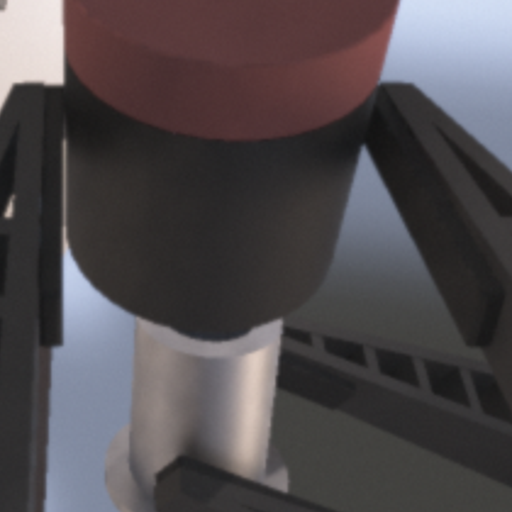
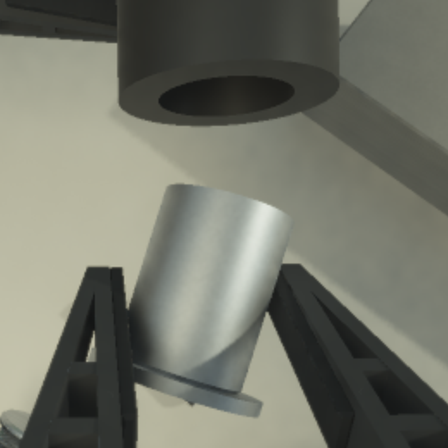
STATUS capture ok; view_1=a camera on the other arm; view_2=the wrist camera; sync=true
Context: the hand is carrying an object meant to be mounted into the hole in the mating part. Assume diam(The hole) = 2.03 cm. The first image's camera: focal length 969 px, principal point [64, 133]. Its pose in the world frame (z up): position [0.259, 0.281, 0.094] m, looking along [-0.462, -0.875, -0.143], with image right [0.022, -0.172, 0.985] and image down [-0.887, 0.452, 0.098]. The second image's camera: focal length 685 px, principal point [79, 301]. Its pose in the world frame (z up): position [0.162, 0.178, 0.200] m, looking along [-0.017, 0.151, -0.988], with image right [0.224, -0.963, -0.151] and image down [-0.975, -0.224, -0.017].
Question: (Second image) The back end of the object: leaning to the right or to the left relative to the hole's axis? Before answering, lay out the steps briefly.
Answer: Leading end at [228, 206]
20 mm back along its center line: [188, 335]
If it were straight, that would be at [230, 341]
The difference has a component of 42.0 px to the left
At about 6.87 px/mm, that's 42.0 / 6.87 = 6.1 mm
Its back end leans asin(6.1 / 20) = 18° that way, so its leading end points to the right
So: Left
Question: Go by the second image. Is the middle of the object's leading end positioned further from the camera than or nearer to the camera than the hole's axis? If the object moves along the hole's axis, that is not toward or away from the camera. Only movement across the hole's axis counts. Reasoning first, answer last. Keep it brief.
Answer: The second image: leading end at [228, 206], hole at [225, 98]
The first image: leading end at [208, 313], hole at [198, 224]
Let g be the gap along the axis, d the offset away from the second image's camera, and s the offset to the right in the second image
s ≈ 0.3 mm
In the second image it looks 15.4 mm out along the axis: 0.96 g + 0.28 d = 15.4
In the first image it looks 2.7 mm across the axis (right is positive): -1.0 d + 0.05 s = 2.7
Solving: g = 16.8 mm, d = -2.7 mm
So: Nearer
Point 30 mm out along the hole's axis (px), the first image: [180, 370]
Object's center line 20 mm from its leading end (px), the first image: [198, 433]
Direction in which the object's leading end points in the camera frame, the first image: [0.01, -0.92, -0.39]
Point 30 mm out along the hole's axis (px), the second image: [227, 295]
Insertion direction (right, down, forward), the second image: [-0.01, -1.00, 0.01]
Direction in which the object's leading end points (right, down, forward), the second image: [0.30, -0.95, -0.01]
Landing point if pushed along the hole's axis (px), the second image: [227, 92]
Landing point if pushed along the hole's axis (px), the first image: [220, 226]
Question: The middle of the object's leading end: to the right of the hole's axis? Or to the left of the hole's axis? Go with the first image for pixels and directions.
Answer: Right
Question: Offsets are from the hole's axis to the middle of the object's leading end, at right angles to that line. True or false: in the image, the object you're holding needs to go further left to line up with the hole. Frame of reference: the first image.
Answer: True
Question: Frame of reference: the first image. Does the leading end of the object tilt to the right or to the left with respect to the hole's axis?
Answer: Left
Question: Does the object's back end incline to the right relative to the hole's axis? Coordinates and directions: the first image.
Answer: Yes
